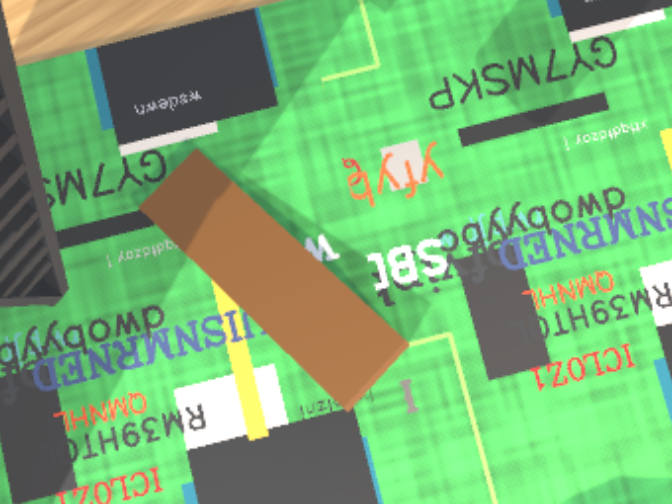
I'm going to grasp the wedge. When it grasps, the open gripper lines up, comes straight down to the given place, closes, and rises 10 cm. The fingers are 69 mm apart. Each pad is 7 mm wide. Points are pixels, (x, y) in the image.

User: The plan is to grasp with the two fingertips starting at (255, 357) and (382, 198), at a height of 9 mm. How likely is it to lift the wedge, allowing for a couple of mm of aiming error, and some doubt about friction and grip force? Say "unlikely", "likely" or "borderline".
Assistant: likely
